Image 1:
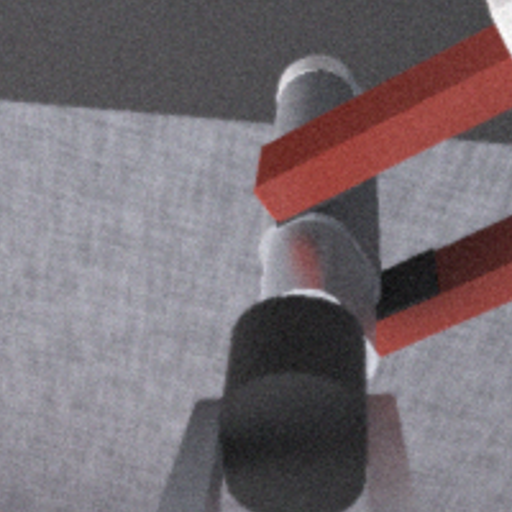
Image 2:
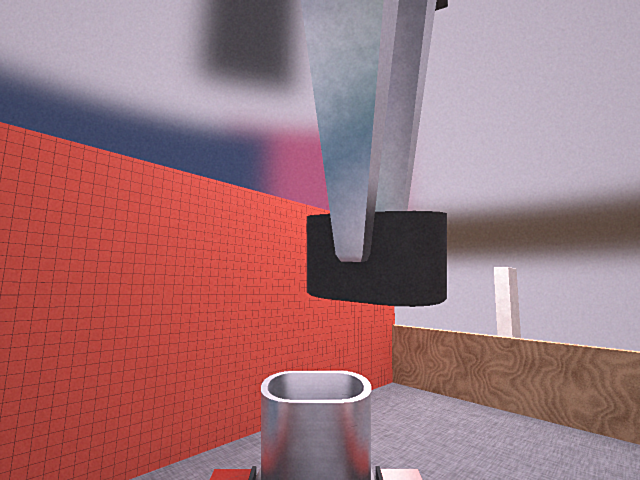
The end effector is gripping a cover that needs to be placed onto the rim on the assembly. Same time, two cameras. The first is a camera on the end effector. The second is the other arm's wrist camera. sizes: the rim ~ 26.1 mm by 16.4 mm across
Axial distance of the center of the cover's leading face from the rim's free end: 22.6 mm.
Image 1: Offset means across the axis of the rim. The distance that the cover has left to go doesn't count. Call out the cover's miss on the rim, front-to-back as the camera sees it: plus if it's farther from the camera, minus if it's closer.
-13.4 mm
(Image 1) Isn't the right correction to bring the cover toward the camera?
No
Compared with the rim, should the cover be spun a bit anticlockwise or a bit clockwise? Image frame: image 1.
anticlockwise
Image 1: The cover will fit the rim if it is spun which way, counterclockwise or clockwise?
counterclockwise
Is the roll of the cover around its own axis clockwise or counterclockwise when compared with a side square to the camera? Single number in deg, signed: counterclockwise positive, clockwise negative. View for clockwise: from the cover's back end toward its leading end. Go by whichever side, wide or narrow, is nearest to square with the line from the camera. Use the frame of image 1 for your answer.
4
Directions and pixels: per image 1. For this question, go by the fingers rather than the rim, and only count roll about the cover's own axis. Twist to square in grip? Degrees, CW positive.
-2°
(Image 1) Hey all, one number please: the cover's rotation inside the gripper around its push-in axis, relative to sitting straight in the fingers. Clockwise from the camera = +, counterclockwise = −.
2°
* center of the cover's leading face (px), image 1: (299,370)
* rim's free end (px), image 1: (318,343)
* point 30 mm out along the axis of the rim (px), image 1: (313,464)
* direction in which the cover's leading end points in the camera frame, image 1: [-0.01, -0.60, 0.80]
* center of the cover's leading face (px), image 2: (373,294)
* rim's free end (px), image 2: (315,384)
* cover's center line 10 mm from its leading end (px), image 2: (373,249)
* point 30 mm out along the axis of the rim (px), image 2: (315,260)
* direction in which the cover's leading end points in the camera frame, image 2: [0.00, 1.00, 0.01]
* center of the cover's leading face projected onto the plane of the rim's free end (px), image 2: (372,395)
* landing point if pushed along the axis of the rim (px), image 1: (304,284)
